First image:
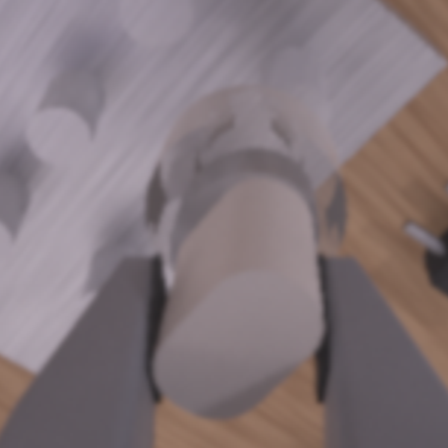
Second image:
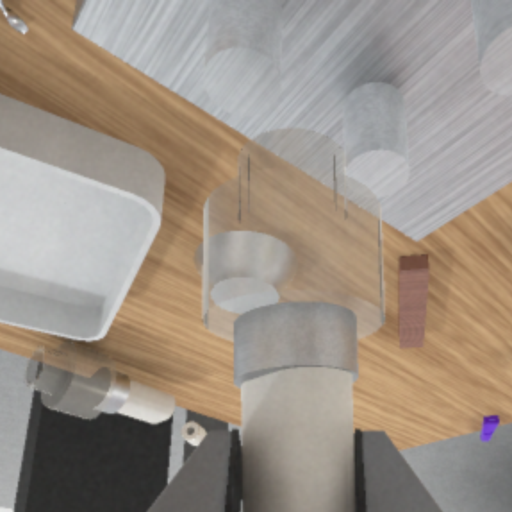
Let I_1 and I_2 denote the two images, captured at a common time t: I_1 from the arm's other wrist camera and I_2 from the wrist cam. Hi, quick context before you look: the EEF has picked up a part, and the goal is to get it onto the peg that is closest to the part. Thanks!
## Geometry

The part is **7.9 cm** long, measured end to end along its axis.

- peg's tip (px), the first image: (295,115)
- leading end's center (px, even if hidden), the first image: (250,151)
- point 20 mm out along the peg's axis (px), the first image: (299,157)
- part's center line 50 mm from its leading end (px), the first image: (243,251)
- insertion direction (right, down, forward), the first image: [0.00, -0.62, 0.79]
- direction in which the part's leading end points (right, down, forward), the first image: [0.02, -0.45, 0.89]
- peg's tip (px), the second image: (242,83)
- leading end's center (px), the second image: (291,161)
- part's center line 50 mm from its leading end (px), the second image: (295,394)
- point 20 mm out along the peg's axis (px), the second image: (239,155)
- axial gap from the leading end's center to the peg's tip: 20.1 mm
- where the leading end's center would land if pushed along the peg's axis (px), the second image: (292,90)
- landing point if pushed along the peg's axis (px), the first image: (250,109)

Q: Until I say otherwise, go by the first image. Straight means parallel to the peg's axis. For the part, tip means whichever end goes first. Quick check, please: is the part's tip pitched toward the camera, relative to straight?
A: No

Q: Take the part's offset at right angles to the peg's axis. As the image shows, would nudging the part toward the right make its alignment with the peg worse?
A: No

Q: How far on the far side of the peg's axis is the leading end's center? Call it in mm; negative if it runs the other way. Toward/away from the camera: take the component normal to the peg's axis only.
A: -2.1

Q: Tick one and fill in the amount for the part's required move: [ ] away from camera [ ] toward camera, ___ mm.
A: Away from camera, 2.1 mm

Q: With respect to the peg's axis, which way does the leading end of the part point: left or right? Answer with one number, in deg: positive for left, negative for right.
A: -0.4

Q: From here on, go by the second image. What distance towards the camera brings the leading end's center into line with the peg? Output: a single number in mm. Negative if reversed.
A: 0.5
